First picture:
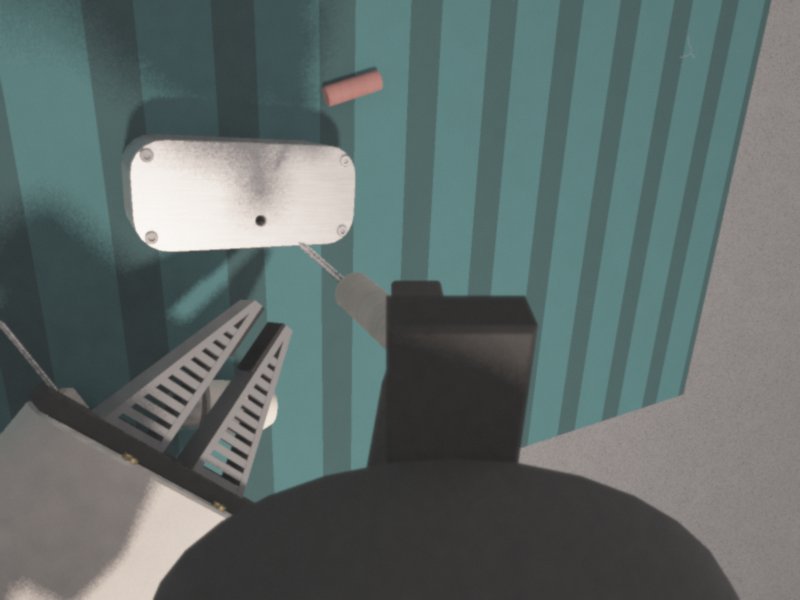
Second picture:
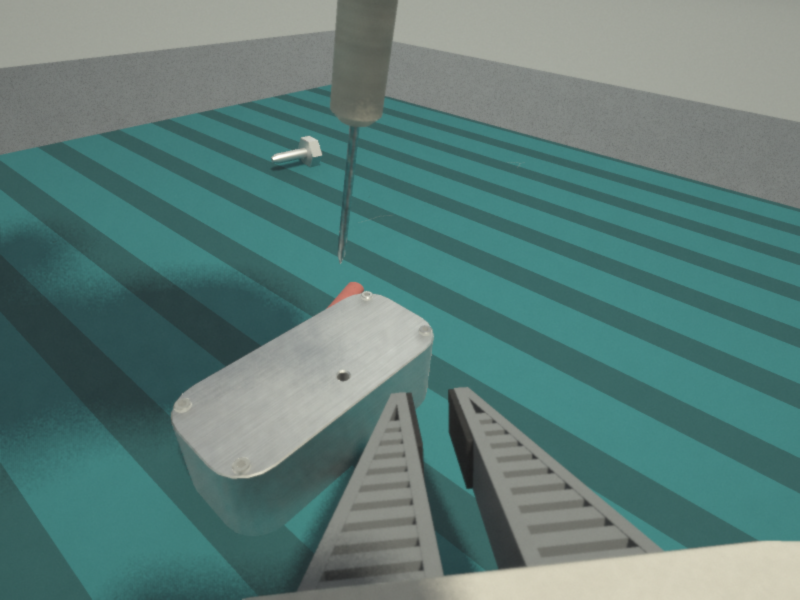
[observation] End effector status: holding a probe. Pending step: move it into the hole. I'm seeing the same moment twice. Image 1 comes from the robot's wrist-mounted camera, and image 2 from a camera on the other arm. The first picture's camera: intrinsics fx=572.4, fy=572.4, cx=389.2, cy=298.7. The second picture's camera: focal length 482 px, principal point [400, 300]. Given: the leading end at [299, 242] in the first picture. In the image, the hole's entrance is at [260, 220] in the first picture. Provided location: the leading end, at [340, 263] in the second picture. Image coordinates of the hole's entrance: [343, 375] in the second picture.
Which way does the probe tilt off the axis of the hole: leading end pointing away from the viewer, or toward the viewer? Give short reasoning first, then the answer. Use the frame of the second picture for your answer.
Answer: If it were straight, the probe would be seen about 57° from end-on
It's seen about 54° from end-on
Its tail end leans 57 - 54 = 3° toward the viewer, so its leading end points away from the viewer
Answer: away
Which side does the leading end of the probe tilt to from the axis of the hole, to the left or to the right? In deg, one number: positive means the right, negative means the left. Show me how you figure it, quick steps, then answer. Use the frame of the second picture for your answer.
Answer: Leading end at [340, 263]
50 mm back along its center line: [362, 50]
If it were straight, that would be at [334, 43]
The difference has a component of 27.2 px to the right
At about 5.29 px/mm, that's 27.2 / 5.29 = 5.1 mm
Its tail end leans asin(5.1 / 50) = 6° that way, so its leading end points to the left
Answer: -6
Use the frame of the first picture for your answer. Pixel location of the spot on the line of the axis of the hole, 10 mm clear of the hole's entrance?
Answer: [269, 226]
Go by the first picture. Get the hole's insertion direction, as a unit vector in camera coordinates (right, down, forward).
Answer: [-0.48, -0.30, 0.82]
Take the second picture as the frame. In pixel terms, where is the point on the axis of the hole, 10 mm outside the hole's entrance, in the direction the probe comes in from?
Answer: [342, 351]
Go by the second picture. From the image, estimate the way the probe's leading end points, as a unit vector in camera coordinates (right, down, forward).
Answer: [-0.16, 0.75, 0.64]
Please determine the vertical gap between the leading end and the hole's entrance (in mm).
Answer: 39.7 mm
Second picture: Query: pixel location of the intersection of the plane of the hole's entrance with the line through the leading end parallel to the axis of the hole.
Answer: [343, 373]
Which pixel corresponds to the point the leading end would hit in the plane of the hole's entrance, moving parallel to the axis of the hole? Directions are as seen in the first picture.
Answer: [261, 219]
